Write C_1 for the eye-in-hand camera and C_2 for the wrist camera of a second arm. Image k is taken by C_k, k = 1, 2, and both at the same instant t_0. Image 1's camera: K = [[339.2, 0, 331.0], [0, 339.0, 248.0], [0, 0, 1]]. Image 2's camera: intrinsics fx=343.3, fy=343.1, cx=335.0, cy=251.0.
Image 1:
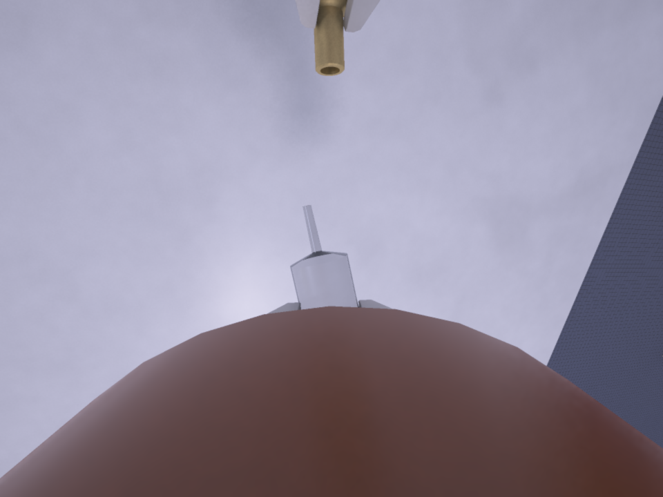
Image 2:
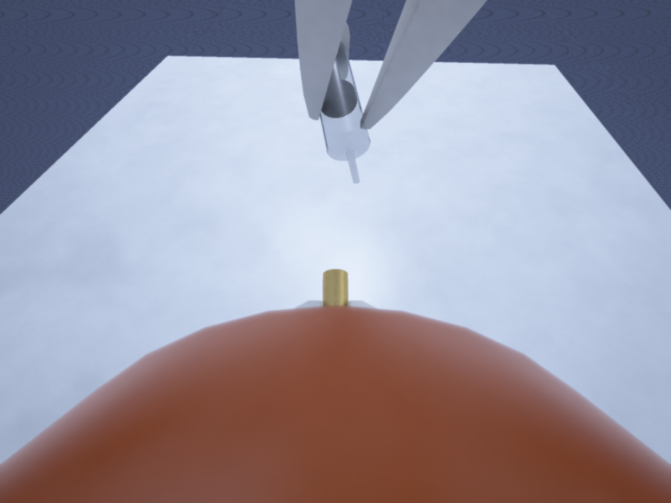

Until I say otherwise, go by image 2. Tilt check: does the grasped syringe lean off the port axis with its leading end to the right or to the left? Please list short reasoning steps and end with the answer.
Leading end at [356, 181]
50 mm back along its center line: [337, 100]
If it were straight, that would be at [354, 102]
The difference has a component of 16.3 px to the left
At about 1.94 px/mm, that's 16.3 / 1.94 = 8.4 mm
Its back end leans asin(8.4 / 50) = 10° that way, so its leading end points to the right
So: Right
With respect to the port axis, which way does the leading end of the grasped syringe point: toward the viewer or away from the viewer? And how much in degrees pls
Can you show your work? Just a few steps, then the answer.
Leading end at [356, 181]
50 mm back along its center line: [337, 100]
If it were straight, that would be at [354, 102]
The difference has a component of 3.9 px toward the viewer
At about 1.58 px/mm, that's 3.9 / 1.58 = 2.5 mm
Its back end leans asin(2.5 / 50) = 3° that way, so its leading end points away from the viewer
So: 3 degrees away
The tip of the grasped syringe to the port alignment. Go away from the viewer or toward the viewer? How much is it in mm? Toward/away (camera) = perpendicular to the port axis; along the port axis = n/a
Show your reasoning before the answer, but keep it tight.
Image 2: leading end at [356, 181], port at [335, 273]
Image 1: leading end at [306, 205], port at [330, 70]
Let g be the gap along the axis, d the offset away from image 2's camera, and s the offset to the right in image 2
s ≈ 9.6 mm
In image 2 it looks 41.7 mm out along the axis: 0.93 g - 0.36 d + 0.01 s = 41.7
In image 1 it looks 42.4 mm out along the axis: 0.93 g + 0.34 d - 0.11 s = 42.4
Solving: g = 45.8 mm, d = 2.6 mm
So: 2.6 mm toward
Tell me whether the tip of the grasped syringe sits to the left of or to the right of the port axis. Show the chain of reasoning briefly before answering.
Leading end at [356, 181], port at [335, 273]
Gap along the axis ≈ 45.6 mm
Pushed straight in, it lands at [359, 275]
Its miss has a component of 23.9 px to the right
Scale that way ≈ 2.51 px/mm
Offset = 23.9 / 2.51 = 9.5 mm
So: Right
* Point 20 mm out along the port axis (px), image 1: [332, 131]
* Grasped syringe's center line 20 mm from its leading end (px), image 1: [318, 259]
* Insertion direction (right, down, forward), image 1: [-0.04, -0.99, -0.11]
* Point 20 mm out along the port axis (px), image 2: [335, 228]
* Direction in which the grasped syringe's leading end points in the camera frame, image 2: [0.17, 0.91, -0.37]
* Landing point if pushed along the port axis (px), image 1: [301, 71]
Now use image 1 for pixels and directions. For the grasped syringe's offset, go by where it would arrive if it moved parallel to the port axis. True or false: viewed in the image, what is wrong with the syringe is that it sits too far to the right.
False
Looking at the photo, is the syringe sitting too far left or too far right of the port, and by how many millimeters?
Too far left, 9.9 mm
